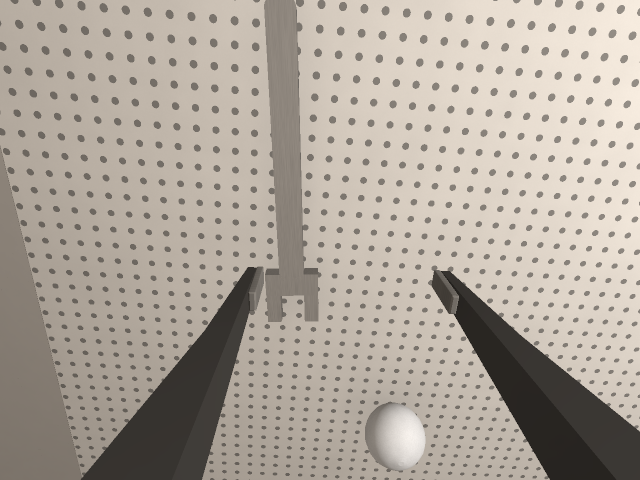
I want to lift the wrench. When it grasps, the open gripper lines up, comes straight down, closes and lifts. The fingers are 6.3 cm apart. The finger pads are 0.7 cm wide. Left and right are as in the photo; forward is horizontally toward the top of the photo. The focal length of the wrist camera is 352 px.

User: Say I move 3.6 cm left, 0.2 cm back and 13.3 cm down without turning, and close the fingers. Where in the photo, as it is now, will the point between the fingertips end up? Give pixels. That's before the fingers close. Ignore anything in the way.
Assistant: (283, 192)

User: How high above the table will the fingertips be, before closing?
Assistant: 1.8 cm

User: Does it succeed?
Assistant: No.
